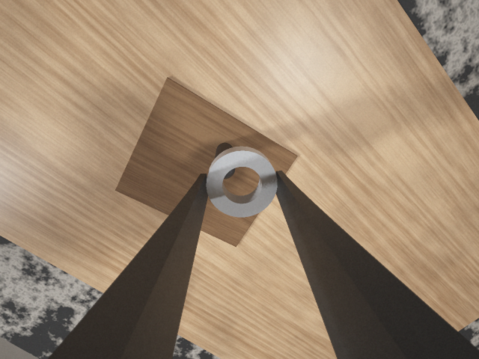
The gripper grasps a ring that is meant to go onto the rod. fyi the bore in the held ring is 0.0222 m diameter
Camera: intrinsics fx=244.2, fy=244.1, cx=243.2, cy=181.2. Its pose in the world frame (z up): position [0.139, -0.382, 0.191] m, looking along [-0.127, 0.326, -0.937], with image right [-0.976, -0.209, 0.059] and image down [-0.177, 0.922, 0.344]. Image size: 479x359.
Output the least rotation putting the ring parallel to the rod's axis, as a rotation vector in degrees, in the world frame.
[0, 0, 0]
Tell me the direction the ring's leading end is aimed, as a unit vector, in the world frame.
[0.00, 0.00, -1.00]
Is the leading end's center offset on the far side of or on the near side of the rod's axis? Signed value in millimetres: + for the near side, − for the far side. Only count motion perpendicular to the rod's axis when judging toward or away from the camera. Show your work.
Leading end at [241, 178], rod at [224, 169]
Gap along the axis ≈ 0.2 mm
Pushed straight on, it lands at [241, 178]
Its miss has a component of 10.1 px to the far side
Scale that way ≈ 1.58 px/mm
Offset = 10.1 / 1.58 = 6.4 mm
So: -6.4
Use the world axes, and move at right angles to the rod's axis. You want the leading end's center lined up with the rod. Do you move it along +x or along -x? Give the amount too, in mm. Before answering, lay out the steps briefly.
Move right ≈ -9.9 mm, along [-0.97, -0.24, 0.00]
Move to the far side ≈ -6.4 mm, along [-0.24, 0.97, 0.00]
x: -9.9 × -0.97 + -6.4 × -0.24 = 11.1 mm
So: +x, 11.1 mm
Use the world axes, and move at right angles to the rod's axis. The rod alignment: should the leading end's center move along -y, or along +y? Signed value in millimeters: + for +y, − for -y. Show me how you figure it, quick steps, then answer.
Move right ≈ -9.9 mm, along [-0.97, -0.24, 0.00]
Move to the far side ≈ -6.4 mm, along [-0.24, 0.97, 0.00]
y: -9.9 × -0.24 + -6.4 × 0.97 = -3.8 mm
So: -3.8
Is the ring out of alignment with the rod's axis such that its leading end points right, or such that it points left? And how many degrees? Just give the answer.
0°
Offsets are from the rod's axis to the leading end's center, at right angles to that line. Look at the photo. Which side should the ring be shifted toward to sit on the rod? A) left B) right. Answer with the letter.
A
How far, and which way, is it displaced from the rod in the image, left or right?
9.9 mm right
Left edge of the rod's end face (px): [215, 169]
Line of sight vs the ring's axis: 20°
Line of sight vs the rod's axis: 17°
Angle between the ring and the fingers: 2°
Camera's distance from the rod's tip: 14.6 cm
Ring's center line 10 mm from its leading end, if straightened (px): [242, 184]
